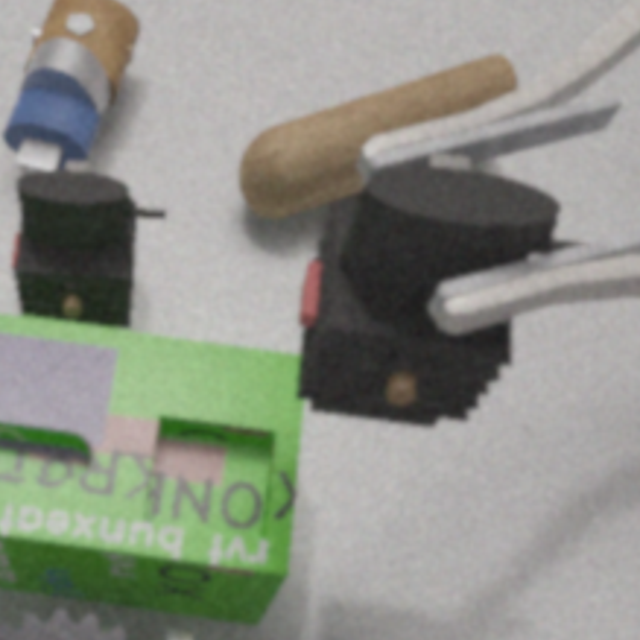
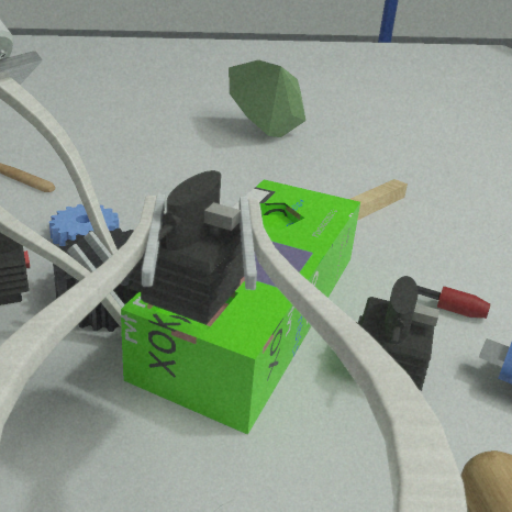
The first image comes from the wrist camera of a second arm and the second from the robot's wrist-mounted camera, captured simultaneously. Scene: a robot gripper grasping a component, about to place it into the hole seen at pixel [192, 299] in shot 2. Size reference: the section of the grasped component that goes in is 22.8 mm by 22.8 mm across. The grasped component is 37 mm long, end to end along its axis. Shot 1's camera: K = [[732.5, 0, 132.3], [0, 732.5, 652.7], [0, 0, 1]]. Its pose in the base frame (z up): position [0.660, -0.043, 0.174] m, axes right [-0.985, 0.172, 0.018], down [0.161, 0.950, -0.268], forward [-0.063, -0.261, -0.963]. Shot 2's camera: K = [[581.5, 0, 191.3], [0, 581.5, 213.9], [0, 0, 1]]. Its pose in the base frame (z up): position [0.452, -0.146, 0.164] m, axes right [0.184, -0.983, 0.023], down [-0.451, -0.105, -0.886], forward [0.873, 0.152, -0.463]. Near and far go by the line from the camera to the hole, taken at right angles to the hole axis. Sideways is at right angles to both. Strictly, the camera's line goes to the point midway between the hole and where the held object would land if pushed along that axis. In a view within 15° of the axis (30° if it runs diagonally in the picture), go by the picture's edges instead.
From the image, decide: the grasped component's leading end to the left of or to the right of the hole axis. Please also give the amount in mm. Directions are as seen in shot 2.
left, 0.5 mm

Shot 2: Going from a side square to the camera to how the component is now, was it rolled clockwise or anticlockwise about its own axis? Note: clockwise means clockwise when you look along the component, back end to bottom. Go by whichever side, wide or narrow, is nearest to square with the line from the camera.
clockwise

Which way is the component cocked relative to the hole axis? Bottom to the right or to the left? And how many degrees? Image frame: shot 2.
0 degrees

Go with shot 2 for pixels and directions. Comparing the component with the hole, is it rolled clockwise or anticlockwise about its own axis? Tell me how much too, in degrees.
0 degrees

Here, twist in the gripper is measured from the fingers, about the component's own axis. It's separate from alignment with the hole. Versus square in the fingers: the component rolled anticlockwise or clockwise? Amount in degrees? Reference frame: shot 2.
clockwise, 27 degrees

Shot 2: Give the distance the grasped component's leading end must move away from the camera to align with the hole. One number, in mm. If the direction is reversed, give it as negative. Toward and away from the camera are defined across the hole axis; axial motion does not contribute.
29.2

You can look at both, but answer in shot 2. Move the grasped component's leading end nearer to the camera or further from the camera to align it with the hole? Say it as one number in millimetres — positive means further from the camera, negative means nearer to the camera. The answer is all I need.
29.2
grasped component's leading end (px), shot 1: (372, 370)
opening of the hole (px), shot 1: (210, 475)
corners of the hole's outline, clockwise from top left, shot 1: (158, 414), (276, 430), (265, 539), (142, 521)
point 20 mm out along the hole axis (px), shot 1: (223, 421)
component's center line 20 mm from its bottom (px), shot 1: (414, 289)
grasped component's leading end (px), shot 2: (191, 295)
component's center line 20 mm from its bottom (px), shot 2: (193, 239)
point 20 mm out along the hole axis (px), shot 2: (194, 254)
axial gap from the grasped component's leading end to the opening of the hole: 23.0 mm
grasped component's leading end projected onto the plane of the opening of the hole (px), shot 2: (189, 352)
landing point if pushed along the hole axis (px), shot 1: (337, 438)

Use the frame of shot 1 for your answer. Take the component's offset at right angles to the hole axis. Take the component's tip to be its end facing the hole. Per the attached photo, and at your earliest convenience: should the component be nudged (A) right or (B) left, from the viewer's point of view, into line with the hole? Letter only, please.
B

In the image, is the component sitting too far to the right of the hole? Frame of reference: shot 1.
Yes
